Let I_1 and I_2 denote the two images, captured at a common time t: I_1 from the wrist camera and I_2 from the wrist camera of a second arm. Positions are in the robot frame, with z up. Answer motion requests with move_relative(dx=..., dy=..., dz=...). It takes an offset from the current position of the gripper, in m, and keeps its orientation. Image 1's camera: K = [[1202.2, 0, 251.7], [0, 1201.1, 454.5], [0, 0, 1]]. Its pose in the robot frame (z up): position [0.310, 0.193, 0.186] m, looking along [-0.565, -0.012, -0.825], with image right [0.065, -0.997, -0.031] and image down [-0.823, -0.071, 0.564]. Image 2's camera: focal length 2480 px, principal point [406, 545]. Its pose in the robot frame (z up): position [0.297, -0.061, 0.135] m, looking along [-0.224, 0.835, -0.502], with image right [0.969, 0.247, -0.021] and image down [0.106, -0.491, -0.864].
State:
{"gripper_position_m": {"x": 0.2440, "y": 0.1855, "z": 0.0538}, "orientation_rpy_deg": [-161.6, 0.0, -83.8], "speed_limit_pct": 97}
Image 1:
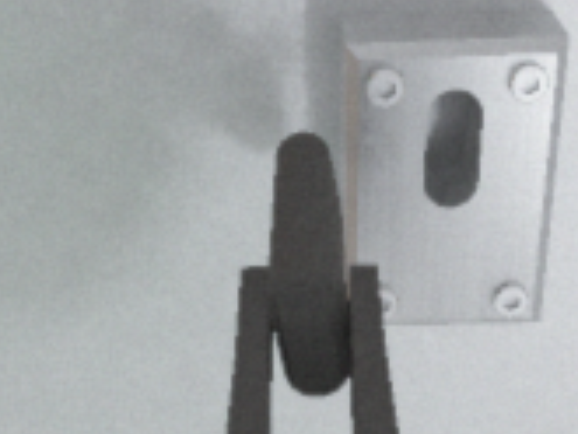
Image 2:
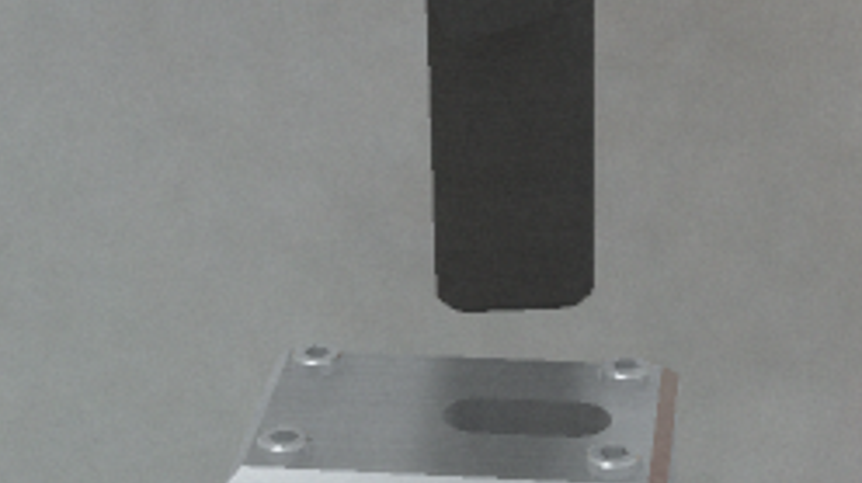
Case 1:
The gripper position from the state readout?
{"x": 0.2440, "y": 0.1855, "z": 0.0538}
